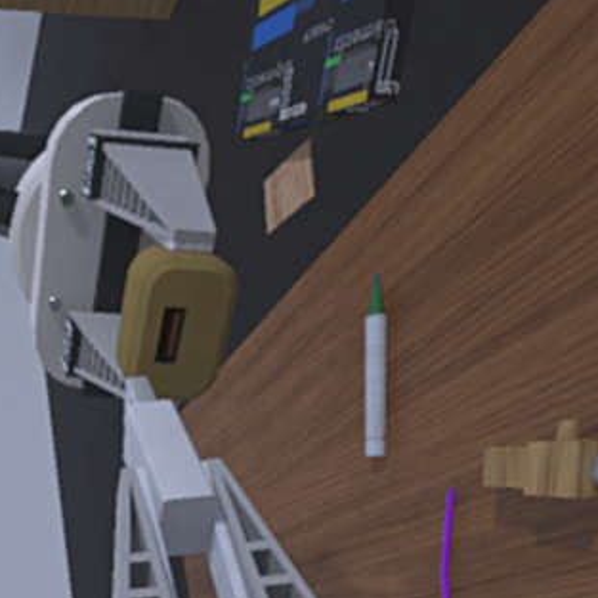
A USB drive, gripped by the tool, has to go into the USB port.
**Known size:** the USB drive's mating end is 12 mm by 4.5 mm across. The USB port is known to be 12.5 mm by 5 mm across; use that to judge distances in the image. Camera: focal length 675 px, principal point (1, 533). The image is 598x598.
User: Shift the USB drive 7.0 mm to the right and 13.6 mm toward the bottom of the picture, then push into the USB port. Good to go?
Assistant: Not yet. That move goes the wrong way. Swing the USB drive's back end 3.2° to the left and 10.5° toward the top of the picture, pivoting on its tip. Turn it 9.1° clockwise, as seen from its back end. Move the USB drive 7.0 mm to the right and 13.6 mm toward the top of the picture. Then slide it straight in.
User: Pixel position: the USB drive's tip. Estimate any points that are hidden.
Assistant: (134, 400)
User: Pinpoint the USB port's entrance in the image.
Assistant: (170, 335)
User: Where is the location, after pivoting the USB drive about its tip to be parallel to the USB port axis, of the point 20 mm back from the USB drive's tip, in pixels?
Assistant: (152, 435)
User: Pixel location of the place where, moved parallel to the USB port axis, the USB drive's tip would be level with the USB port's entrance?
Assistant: (132, 394)
